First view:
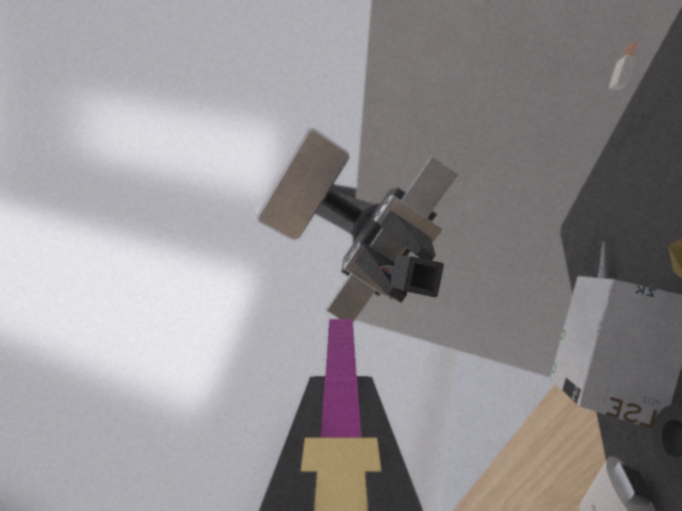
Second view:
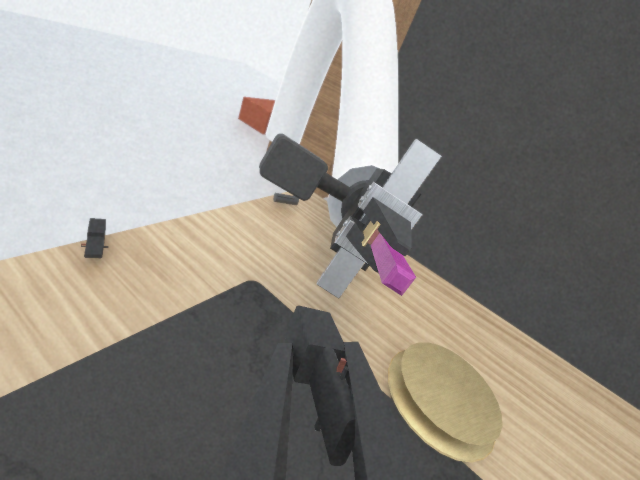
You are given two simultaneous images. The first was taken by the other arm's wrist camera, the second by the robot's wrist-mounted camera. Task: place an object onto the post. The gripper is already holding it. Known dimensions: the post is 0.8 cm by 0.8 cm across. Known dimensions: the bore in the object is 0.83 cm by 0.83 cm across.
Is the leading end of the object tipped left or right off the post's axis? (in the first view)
Right

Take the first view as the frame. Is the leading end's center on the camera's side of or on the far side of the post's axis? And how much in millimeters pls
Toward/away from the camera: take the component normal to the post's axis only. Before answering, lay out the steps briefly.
The first view: leading end at (424, 277), post at (340, 327)
The second view: leading end at (307, 324), post at (399, 282)
Let g be the gap along the axis, d the offset away from the first view's camera, and s the offset to the right in the first view
s ≈ 31.7 mm
In the first view it looks 16.7 mm out along the axis: 0.48 g - 0.85 d + 0.23 s = 16.7
In the second view it looks 1.4 mm out along the axis: 0.37 g + 0.89 d + 0.26 s = 1.4
Solving: g = 3.4 mm, d = -9.1 mm
Answer: Camera's side, 9.1 mm

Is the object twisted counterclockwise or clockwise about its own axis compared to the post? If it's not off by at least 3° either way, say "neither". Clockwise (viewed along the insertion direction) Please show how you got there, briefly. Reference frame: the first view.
Across its leading end, its midline runs from (420, 294) to (427, 259)
Matched to the post, that would run from (424, 295) to (423, 259)
So it's rolled about 12° counterclockwise
Answer: Counterclockwise

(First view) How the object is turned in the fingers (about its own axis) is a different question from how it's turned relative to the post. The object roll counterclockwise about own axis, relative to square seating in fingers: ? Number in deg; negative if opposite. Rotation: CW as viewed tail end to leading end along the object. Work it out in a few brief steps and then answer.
Across its leading end, its midline runs from (420, 294) to (427, 259)
Square in the fingers, that would run from (414, 292) to (433, 261)
So it's rolled about 22° clockwise
Answer: -22

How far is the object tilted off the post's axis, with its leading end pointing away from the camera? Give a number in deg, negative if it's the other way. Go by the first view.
-15

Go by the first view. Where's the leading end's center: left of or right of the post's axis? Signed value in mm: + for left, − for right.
-31.7

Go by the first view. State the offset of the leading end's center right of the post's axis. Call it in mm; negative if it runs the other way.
31.7
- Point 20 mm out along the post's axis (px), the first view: (340, 302)
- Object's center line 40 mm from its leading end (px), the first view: (396, 271)
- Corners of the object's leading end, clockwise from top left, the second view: (296, 304), (331, 312), (318, 343), (284, 336)
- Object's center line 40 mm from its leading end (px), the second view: (340, 424)
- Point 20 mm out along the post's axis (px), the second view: (411, 308)
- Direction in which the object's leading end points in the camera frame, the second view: [-0.21, -0.31, 0.93]
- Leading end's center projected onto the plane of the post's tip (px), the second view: (308, 319)
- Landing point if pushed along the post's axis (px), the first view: (426, 280)

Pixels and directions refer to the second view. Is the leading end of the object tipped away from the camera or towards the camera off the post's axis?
Towards

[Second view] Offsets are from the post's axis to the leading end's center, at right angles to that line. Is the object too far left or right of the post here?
left

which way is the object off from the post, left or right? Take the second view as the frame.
left

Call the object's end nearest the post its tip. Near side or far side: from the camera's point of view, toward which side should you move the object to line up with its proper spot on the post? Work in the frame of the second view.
Near side
